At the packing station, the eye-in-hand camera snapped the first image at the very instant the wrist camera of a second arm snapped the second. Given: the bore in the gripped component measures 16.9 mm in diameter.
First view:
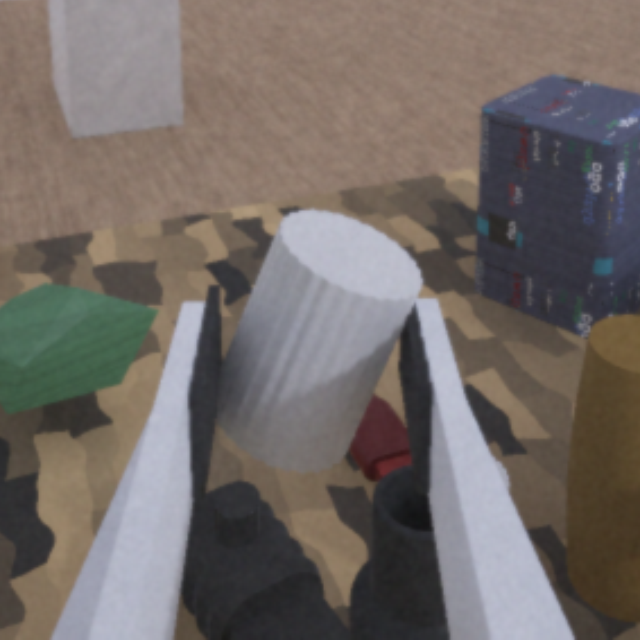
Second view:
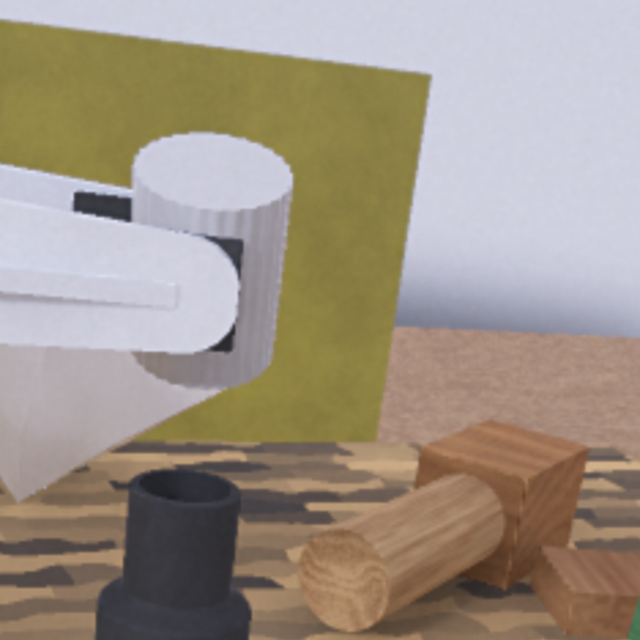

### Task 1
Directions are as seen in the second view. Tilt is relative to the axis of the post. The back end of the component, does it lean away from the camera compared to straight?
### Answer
No

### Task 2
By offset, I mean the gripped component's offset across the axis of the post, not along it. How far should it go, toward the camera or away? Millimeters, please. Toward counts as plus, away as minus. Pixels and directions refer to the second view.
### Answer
+21.6 mm

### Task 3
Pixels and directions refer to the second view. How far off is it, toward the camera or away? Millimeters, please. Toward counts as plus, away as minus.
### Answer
-21.6 mm

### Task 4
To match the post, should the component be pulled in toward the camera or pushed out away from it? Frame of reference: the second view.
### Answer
Pulled in
